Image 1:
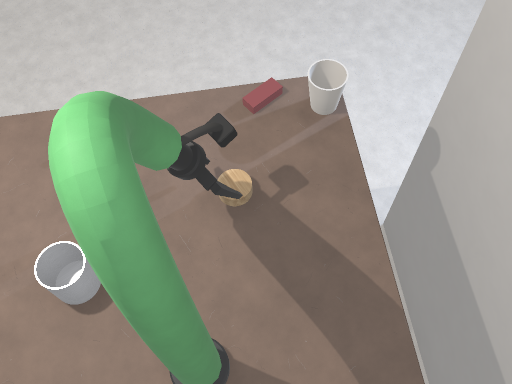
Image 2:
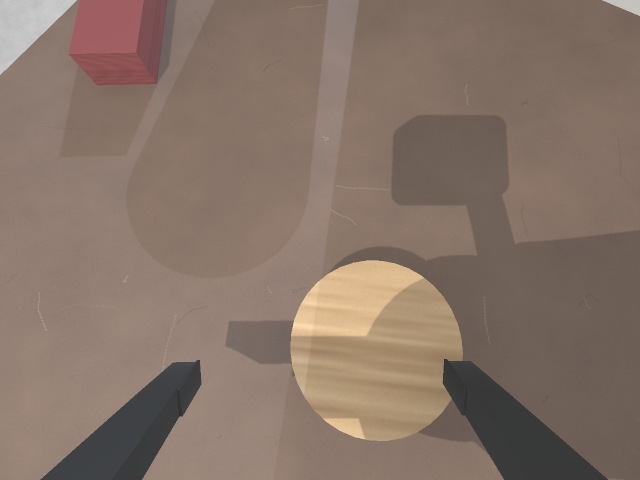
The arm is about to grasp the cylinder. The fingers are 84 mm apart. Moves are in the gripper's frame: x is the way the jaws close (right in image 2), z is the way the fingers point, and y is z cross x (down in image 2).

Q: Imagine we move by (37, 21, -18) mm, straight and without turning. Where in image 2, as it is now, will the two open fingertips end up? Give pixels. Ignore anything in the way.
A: (305, 466) and (582, 466)

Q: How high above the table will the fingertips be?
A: 37 mm

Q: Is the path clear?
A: Yes.

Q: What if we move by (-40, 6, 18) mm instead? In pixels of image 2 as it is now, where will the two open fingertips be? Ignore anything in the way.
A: (119, 361) and (326, 360)

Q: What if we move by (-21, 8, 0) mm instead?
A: (143, 393) and (382, 392)

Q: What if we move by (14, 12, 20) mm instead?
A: (254, 372) and (458, 371)
